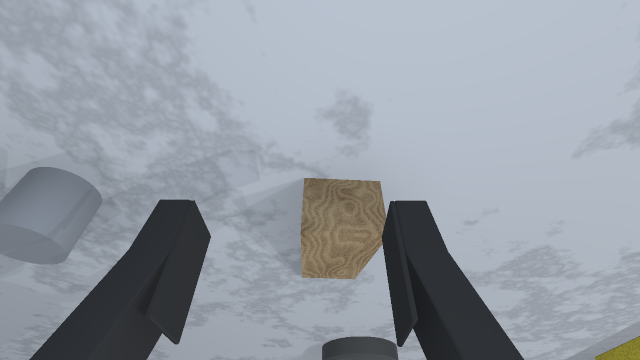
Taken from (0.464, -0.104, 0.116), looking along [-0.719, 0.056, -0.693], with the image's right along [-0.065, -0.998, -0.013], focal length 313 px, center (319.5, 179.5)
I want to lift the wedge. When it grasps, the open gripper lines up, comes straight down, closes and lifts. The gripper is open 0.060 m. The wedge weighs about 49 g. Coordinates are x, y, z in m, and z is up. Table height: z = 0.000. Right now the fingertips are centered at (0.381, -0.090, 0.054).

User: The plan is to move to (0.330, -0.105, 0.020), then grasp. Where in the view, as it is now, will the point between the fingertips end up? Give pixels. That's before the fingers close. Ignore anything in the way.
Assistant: (340, 225)

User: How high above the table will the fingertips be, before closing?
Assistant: 0.020 m

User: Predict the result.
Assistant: It's held firmly, and lifts cleanly.

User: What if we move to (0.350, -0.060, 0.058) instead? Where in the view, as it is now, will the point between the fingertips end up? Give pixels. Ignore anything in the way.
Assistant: (228, 277)

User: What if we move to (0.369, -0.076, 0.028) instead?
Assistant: (269, 186)
